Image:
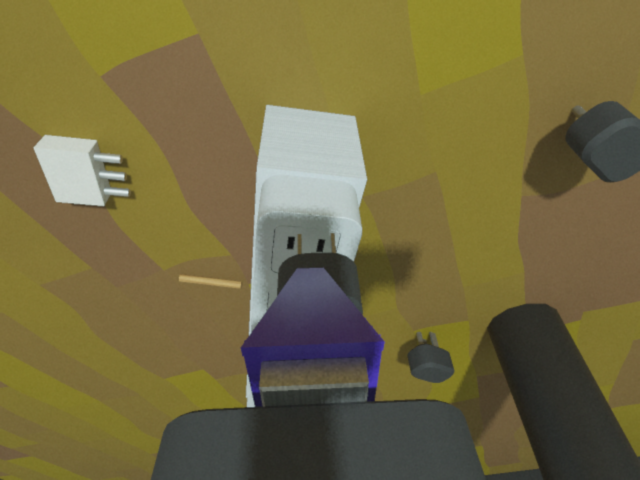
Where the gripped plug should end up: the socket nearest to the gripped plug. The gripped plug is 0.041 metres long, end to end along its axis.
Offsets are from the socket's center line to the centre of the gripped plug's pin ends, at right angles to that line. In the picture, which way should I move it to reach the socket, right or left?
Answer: left
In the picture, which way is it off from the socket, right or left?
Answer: right
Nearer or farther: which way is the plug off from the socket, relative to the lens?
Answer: Nearer
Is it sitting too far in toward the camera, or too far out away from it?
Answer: Too far in toward the camera
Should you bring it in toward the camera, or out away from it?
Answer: Out away from it
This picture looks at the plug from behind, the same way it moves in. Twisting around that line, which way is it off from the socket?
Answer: Counterclockwise.
